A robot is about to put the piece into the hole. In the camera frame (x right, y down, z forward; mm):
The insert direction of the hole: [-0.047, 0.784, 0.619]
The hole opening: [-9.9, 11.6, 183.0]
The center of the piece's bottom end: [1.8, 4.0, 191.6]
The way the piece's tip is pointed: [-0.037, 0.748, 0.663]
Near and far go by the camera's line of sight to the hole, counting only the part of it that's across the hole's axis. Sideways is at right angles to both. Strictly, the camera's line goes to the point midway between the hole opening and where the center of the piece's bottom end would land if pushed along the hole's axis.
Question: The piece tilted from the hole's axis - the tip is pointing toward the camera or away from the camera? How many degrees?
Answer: 3° away
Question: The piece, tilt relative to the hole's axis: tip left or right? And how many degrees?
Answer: 1° right
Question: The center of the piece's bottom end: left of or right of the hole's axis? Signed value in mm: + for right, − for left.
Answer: 11.5
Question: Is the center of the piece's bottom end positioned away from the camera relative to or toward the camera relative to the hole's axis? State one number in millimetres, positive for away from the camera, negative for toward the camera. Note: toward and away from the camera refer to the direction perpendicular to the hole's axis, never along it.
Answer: 11.7
